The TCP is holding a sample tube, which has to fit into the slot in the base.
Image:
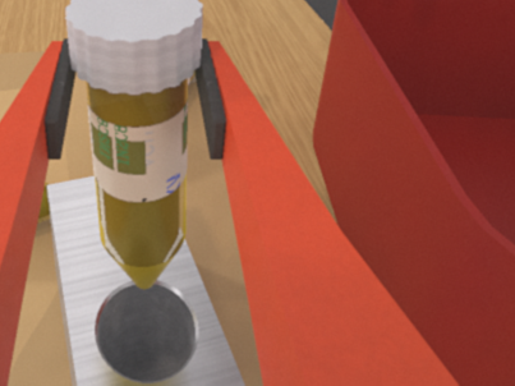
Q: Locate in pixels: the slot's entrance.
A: (146, 326)
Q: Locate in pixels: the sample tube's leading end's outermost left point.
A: (134, 279)
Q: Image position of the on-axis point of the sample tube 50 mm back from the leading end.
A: (138, 134)
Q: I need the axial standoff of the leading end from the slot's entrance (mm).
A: 3.0 mm
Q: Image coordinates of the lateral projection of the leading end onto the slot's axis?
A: (146, 319)
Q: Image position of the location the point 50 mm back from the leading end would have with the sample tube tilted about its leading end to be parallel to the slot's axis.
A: (146, 134)
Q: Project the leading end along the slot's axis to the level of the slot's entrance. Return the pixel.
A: (144, 287)
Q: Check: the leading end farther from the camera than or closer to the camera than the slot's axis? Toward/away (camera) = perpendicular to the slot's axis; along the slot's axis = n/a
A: farther
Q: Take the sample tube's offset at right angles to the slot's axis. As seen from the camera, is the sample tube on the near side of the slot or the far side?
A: far
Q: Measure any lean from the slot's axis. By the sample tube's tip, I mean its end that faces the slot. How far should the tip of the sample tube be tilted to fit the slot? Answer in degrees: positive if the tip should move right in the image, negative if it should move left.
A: -1.9°
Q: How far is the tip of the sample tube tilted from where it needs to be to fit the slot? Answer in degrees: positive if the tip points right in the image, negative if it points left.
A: +1.9°
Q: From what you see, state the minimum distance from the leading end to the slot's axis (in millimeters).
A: 10.7 mm
